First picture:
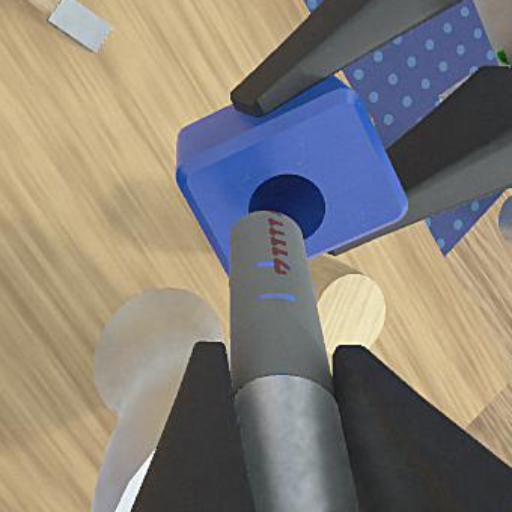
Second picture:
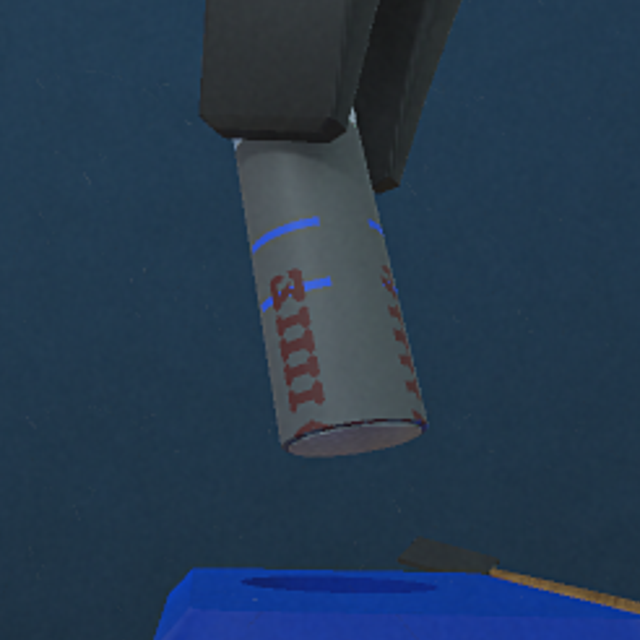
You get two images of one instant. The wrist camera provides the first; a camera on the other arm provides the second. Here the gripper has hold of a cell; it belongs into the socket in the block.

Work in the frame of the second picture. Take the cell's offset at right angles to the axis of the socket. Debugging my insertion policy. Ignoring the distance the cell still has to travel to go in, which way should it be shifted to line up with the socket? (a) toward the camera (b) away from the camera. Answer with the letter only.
a

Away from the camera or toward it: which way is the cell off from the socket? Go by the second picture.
away

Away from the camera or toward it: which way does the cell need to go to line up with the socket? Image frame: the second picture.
toward

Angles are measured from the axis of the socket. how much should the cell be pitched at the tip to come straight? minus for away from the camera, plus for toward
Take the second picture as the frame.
-7°

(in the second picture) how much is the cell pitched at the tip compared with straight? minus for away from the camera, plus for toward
+7°

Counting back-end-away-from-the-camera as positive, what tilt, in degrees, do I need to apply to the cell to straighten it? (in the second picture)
-7 degrees

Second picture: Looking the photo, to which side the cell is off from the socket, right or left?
Right

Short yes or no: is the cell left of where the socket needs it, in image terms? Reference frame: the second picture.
No

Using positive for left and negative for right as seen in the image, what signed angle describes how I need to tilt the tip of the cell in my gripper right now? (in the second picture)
8°

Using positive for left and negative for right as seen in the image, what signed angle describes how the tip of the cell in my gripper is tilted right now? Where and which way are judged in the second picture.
-8°

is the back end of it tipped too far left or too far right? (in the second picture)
left
